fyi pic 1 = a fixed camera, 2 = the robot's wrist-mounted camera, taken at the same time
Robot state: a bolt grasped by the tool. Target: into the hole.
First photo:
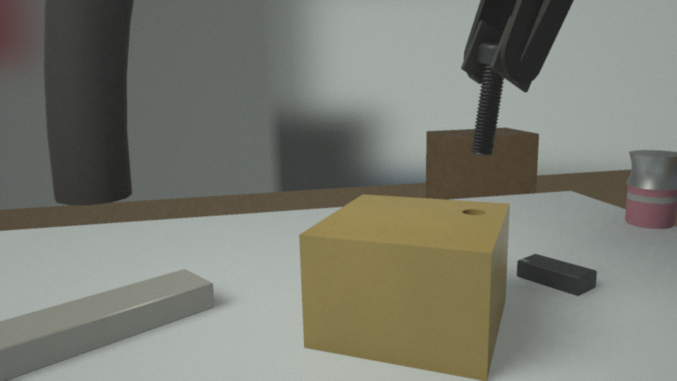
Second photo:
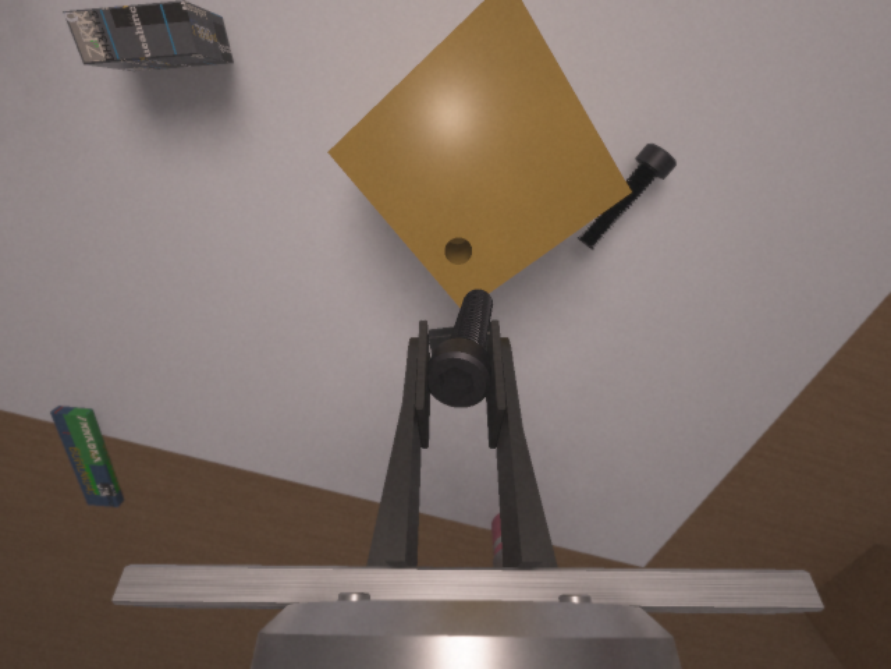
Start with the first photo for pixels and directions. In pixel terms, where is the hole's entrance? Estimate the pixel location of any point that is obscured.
(473,212)

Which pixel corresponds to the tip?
(481,152)

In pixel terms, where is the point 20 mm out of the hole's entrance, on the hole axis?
(475,167)

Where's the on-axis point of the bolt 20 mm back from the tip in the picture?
(488,109)

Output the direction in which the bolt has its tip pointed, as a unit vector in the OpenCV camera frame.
[-0.05, 0.94, 0.35]

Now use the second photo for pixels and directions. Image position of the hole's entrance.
(458,251)

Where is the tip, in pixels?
(478,302)

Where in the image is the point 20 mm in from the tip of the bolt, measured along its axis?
(470,329)

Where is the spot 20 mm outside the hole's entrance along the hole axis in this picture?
(459,268)

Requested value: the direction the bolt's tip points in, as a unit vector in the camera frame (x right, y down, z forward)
[0.18, -0.45, 0.88]

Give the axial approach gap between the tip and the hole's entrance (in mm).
25.1

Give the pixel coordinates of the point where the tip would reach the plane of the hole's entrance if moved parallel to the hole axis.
(474,276)

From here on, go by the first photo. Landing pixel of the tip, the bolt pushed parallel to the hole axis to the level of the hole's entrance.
(480,206)

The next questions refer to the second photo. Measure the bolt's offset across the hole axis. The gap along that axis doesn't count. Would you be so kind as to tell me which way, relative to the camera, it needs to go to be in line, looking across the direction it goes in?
Toward the camera

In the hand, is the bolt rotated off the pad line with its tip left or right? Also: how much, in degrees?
9° right

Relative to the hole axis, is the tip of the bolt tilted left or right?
right

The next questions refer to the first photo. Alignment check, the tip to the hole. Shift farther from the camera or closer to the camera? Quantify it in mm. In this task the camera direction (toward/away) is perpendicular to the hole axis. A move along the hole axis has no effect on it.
11.3 mm closer

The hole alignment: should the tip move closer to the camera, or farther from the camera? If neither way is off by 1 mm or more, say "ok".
closer
